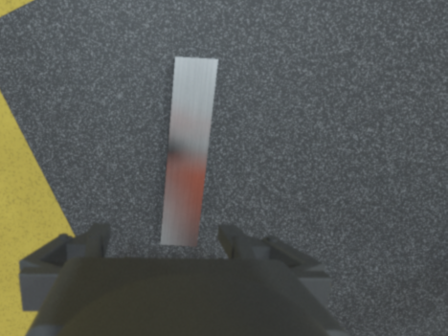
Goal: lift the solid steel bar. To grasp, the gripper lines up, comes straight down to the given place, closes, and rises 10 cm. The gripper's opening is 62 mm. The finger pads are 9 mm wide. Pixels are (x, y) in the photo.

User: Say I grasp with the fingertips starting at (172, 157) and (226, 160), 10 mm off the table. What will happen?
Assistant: A finger hits the solid steel bar on the way in.
